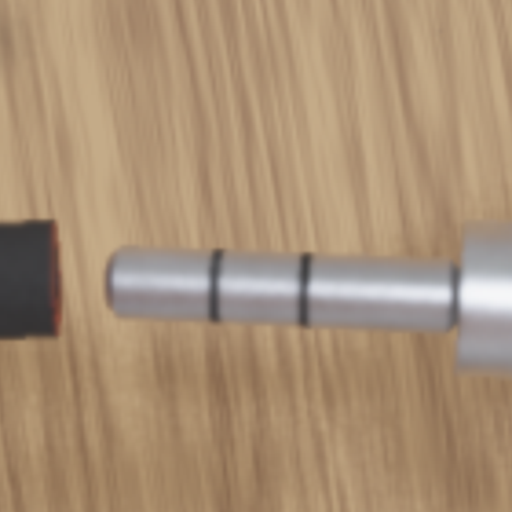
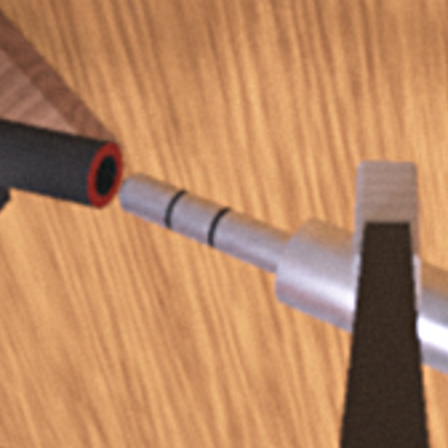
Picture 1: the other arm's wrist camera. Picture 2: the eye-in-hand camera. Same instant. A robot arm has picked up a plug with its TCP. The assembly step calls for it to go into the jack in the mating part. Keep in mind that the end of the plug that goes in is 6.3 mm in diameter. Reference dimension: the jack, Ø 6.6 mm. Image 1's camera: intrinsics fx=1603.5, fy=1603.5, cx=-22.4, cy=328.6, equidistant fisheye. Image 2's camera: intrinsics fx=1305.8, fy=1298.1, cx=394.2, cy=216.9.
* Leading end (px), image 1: [109, 281]
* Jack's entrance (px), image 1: [56, 278]
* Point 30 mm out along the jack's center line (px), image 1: [399, 270]
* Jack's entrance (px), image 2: [105, 175]
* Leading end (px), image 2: [128, 189]
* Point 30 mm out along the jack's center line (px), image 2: [289, 217]
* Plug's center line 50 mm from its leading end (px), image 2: [425, 313]
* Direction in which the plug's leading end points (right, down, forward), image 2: [-0.88, -0.34, 0.34]
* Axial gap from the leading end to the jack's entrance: 4.6 mm
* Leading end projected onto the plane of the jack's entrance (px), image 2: [100, 183]
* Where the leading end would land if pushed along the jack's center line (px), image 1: [55, 283]
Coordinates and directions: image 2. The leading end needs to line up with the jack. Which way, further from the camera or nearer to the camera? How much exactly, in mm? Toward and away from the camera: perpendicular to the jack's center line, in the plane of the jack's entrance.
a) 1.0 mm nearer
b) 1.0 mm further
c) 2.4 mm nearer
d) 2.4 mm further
b
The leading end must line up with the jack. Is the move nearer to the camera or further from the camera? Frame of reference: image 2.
Further
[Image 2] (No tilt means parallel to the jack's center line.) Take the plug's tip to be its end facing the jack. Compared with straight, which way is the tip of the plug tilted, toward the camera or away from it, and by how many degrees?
Away from the camera, 4.5°
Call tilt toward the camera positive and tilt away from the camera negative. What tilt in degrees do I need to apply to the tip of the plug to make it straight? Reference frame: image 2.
+4.5°
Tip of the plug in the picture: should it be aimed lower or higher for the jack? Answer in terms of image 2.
lower
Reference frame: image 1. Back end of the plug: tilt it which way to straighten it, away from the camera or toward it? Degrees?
Away from the camera, 8.8°
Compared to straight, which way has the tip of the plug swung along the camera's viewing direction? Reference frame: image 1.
Away from the camera
